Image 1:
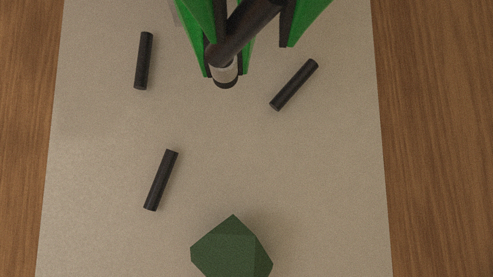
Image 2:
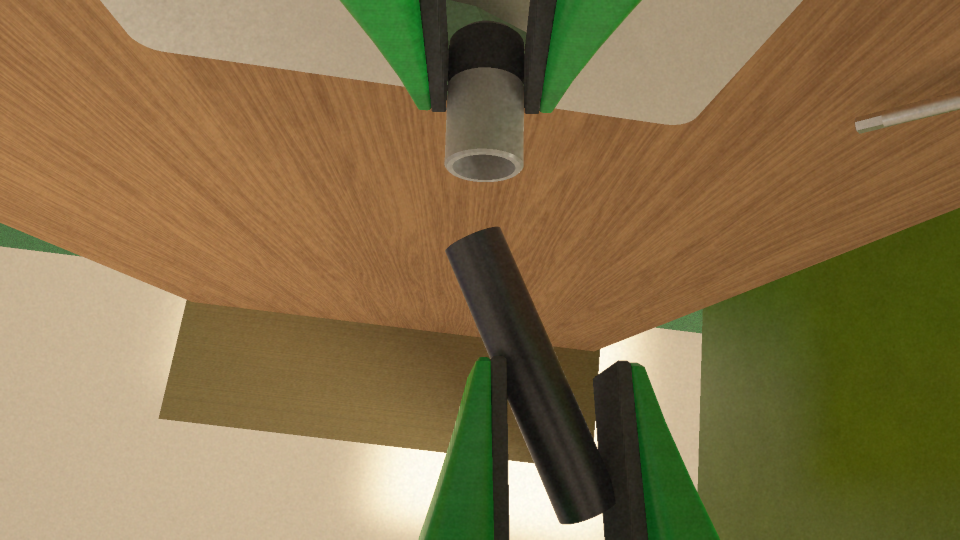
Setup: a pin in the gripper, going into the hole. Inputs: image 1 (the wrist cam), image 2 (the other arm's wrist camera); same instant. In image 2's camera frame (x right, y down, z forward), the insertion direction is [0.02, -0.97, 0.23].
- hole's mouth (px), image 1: (222,57)
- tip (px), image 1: (216,55)
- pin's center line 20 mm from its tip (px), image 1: (236,33)
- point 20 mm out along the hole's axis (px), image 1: (218,33)
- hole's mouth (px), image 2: (483,168)
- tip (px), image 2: (473,240)
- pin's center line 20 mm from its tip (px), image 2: (520,350)
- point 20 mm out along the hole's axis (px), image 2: (481,286)
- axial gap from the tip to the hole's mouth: 11.1 mm
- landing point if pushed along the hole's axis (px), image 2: (474,178)
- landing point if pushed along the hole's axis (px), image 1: (219,67)
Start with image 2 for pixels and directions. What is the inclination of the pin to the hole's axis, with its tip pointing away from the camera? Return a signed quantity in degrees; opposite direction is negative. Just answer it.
-3.7
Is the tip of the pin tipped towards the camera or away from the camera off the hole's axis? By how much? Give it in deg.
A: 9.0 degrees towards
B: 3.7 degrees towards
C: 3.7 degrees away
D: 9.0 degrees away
B
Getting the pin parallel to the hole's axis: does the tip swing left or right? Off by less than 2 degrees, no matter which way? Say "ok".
right
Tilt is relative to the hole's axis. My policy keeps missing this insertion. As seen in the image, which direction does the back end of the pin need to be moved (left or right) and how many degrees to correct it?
Left, 24.3 degrees
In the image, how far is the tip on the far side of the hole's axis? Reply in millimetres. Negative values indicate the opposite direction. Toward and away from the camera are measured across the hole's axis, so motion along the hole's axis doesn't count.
4.6
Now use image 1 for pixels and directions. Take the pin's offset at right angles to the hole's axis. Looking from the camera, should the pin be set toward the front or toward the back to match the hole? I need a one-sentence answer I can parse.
It should be set toward the back.
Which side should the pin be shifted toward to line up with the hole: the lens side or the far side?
the far side
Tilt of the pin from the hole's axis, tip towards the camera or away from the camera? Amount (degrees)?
6.6 degrees away
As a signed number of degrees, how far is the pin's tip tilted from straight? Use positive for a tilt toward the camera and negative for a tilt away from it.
-6.6°
